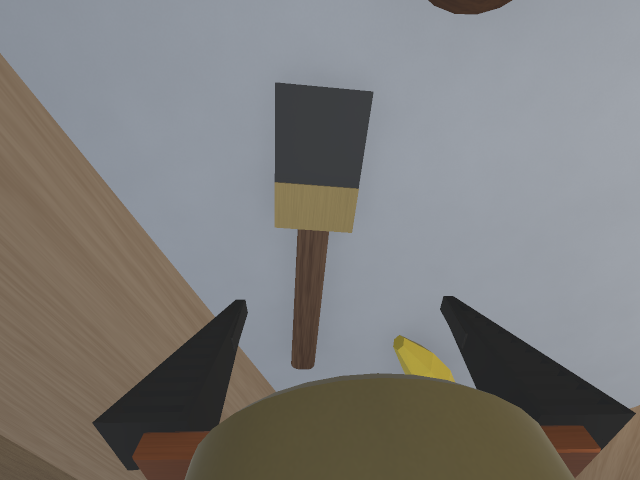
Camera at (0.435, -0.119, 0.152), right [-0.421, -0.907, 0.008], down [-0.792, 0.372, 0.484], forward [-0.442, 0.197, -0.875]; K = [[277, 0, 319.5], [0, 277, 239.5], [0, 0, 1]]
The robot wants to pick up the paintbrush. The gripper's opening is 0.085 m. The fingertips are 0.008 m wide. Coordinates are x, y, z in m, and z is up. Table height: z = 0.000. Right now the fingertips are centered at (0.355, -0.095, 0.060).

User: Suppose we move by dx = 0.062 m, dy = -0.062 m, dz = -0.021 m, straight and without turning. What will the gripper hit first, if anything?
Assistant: Nothing

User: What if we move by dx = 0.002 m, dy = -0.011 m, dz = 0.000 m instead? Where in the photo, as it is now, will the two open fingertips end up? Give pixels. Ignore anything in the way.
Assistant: (267, 294) and (467, 291)

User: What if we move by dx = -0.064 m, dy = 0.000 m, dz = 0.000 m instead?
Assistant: (310, 387) and (468, 384)
